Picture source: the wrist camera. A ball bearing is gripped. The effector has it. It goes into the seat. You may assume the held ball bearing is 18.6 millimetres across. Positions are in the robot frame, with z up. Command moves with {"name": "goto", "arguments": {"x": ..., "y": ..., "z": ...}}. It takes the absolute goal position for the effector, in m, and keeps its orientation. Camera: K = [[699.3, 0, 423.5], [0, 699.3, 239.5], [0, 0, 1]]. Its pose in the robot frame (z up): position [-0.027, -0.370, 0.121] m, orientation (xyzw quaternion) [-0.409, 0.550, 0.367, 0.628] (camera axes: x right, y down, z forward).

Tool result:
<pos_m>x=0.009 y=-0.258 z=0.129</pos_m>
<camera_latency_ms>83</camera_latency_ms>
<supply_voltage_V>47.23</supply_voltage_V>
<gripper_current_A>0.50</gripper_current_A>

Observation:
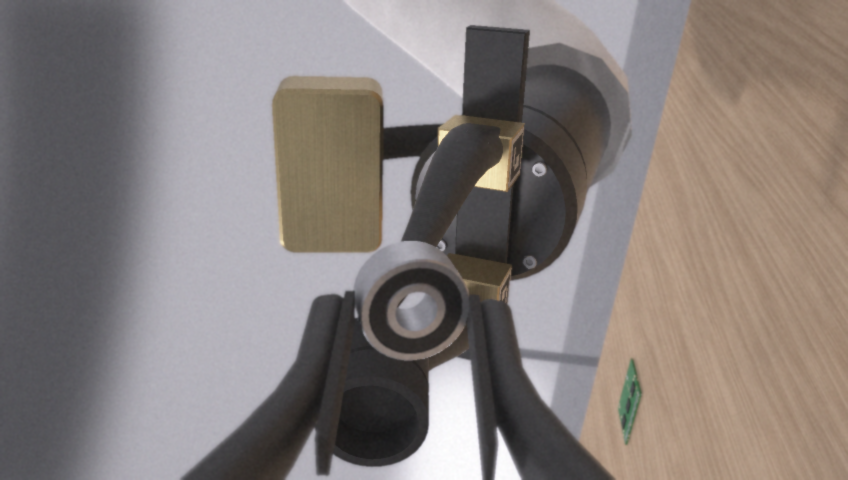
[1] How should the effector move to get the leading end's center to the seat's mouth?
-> {"name": "goto", "arguments": {"x": -0.010, "y": -0.229, "z": 0.134}}
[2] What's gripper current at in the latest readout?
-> 0.50 A
